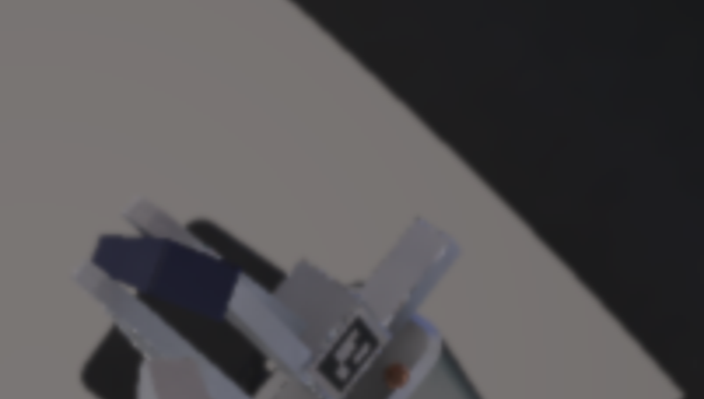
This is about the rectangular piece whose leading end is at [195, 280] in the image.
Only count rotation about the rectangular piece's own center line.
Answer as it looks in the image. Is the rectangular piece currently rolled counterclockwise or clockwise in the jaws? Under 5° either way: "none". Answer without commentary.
Counterclockwise

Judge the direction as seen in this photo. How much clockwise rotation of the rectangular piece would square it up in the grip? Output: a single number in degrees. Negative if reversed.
19

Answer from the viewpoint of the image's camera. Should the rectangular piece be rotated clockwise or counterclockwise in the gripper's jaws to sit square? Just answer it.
Clockwise

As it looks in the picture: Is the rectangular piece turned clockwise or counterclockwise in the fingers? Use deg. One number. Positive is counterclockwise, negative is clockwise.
19

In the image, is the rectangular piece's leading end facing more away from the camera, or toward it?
Toward
